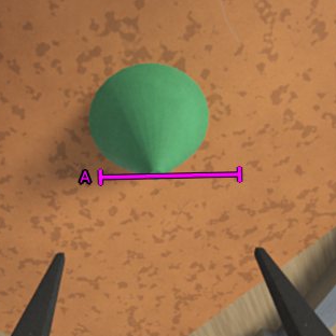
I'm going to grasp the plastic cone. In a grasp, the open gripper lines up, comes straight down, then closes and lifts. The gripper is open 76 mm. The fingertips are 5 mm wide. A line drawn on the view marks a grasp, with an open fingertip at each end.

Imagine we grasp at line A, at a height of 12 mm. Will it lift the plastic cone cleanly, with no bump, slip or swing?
No.
